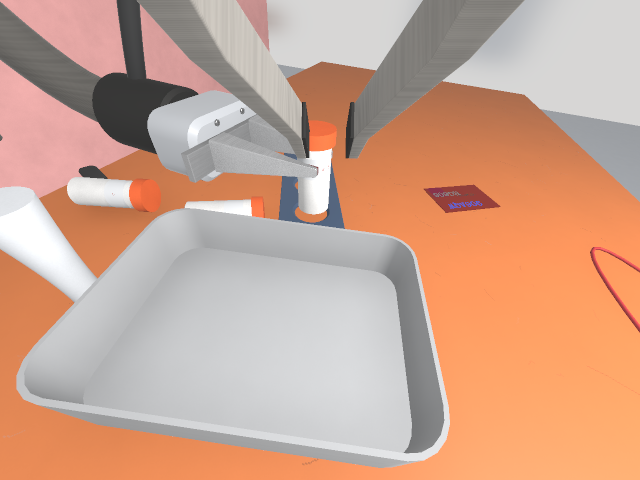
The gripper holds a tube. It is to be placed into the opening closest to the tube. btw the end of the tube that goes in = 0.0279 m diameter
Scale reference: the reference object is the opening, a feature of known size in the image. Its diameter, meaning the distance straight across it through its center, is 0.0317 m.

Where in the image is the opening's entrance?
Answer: (311, 210)

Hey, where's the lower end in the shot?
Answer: (313, 206)

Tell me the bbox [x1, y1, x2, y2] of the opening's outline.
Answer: [294, 200, 327, 220]

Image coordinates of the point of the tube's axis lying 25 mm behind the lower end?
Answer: (313, 182)

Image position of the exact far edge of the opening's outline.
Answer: (311, 200)

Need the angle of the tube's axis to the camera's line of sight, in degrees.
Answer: 55

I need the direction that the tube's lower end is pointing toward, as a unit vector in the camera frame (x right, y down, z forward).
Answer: [-0.04, 0.71, 0.70]

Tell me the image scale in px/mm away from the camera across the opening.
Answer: 0.6

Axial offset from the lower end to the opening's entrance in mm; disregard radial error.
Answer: 4.1 mm

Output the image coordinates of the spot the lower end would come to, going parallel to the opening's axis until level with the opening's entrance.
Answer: (313, 209)

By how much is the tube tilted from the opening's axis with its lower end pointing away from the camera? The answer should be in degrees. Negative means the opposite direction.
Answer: -1
